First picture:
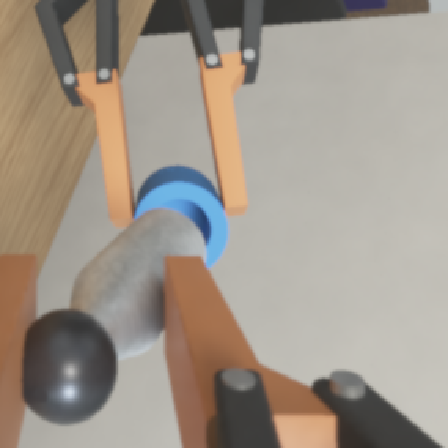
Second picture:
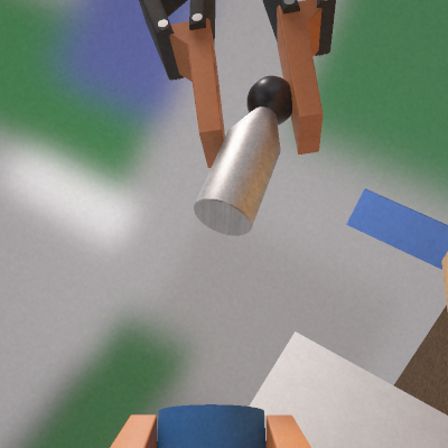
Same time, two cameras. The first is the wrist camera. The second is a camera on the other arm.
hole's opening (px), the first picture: [180, 229]
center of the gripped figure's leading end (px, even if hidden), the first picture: [167, 246]
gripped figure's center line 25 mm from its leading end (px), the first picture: [134, 285]
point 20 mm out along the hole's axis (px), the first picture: [182, 247]
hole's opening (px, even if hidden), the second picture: [211, 411]
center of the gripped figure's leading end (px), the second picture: [222, 219]
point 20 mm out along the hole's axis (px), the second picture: [211, 353]
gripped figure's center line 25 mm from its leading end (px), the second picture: [243, 167]
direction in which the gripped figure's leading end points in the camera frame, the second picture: [-0.34, 0.84, -0.42]
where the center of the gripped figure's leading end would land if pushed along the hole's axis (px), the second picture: [223, 405]
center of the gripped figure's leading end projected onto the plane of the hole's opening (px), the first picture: [164, 187]
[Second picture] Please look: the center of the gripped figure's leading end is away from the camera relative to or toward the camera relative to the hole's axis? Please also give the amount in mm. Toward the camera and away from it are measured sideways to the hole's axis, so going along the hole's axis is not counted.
17 mm toward
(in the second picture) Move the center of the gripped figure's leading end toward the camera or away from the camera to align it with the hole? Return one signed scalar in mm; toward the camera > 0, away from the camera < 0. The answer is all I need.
-17
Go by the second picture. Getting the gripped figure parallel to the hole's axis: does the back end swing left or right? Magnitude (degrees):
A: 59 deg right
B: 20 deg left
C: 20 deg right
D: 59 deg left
B
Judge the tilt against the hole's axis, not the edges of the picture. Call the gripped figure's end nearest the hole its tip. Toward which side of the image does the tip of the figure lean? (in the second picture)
Left
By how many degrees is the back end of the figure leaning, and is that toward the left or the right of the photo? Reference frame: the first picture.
20°, toward the left.
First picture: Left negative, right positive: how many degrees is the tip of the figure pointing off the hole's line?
20°
